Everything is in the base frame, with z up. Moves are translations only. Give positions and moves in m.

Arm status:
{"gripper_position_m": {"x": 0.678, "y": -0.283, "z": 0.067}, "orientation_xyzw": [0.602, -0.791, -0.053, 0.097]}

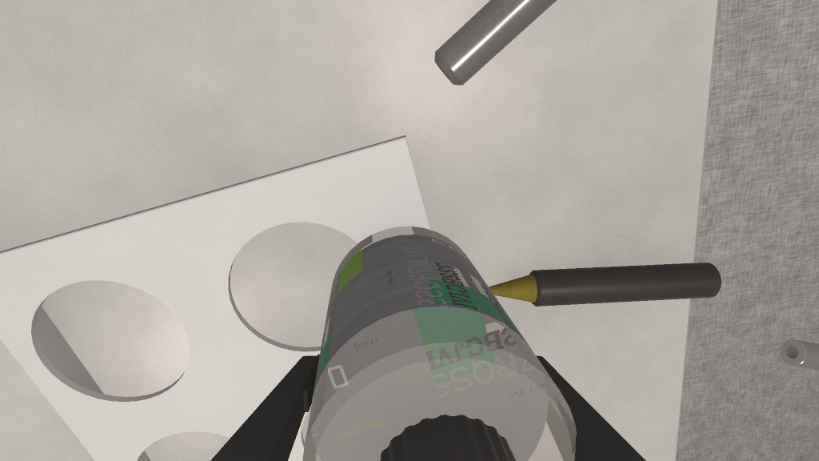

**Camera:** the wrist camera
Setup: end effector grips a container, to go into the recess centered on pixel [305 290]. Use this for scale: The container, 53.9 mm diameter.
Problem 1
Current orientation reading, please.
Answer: [0.602, -0.791, -0.053, 0.097]
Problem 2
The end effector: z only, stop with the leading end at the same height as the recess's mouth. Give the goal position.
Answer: {"x": 0.678, "y": -0.283, "z": 0.061}
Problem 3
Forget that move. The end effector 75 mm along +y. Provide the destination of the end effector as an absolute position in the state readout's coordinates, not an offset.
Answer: {"x": 0.678, "y": -0.208, "z": 0.067}
